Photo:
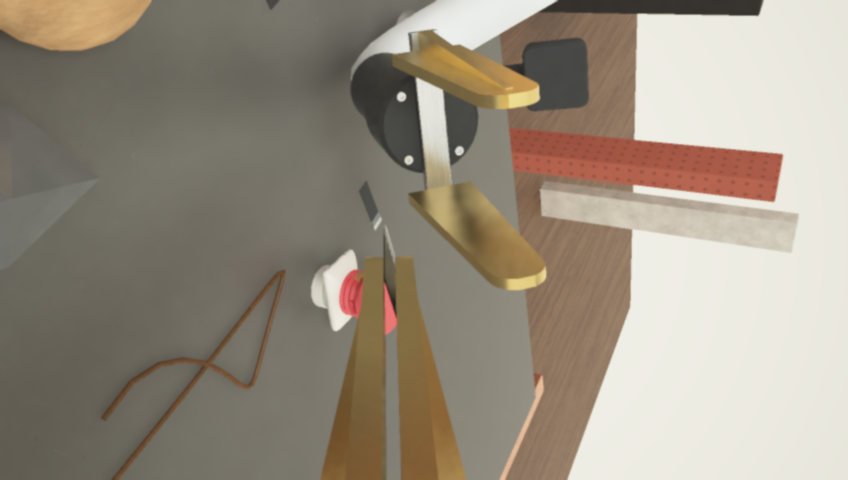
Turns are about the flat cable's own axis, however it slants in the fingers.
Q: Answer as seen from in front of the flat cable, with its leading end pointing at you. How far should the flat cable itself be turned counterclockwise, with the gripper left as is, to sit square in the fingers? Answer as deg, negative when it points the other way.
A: 14.5
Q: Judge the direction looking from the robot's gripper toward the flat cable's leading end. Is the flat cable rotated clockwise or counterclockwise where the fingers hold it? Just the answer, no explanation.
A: Counterclockwise
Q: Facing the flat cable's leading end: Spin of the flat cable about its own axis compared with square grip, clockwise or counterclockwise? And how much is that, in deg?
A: Clockwise, 14.5°
